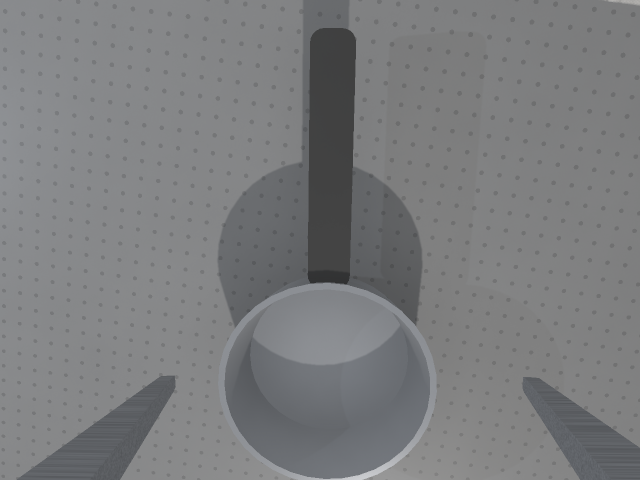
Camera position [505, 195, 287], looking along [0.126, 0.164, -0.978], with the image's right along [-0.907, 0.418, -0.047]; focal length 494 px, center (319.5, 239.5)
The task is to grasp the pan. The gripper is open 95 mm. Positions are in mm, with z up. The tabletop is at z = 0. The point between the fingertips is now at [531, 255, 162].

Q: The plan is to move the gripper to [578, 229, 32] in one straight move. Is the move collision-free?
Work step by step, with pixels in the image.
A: Path of the gripper's tip: [346, 381] to [244, 255]
Height above the table: 162 mm to 32 mm
After 136 mm, a finger hits the pan at [336, 253].
Answer: No.

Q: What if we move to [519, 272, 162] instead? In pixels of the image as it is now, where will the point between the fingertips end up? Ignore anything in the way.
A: [410, 416]

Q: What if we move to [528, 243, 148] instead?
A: [337, 319]

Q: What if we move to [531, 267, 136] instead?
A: [359, 373]

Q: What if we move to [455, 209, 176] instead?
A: [587, 97]

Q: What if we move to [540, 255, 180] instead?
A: [313, 431]

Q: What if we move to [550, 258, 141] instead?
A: [298, 378]

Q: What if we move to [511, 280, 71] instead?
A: [409, 315]
